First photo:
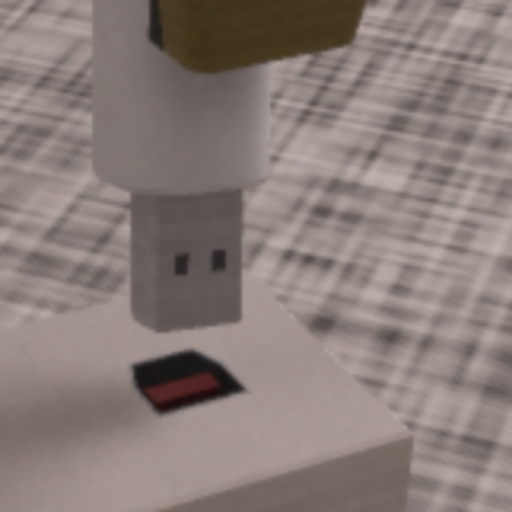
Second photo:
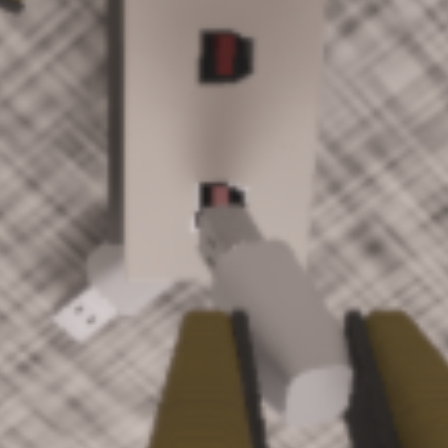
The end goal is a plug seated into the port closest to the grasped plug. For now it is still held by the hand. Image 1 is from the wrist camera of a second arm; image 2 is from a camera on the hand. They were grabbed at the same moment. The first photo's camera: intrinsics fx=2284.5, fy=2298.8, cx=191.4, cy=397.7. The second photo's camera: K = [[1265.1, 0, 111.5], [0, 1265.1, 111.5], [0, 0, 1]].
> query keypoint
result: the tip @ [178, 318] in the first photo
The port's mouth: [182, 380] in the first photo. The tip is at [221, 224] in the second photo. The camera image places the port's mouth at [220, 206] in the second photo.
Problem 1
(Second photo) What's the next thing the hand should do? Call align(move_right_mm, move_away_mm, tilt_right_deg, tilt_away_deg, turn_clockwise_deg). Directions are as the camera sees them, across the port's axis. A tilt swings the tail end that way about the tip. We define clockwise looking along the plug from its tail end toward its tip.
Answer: align(0.3, 1.0, -15, -10, 0)
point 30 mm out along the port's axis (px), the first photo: [196, 66]
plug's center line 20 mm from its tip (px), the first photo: [181, 83]
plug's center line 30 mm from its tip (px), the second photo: [299, 361]
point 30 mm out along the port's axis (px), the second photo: [237, 321]
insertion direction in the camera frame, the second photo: [0.00, -0.45, 0.89]
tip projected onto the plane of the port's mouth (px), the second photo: [217, 201]
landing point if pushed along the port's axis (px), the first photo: [176, 385]
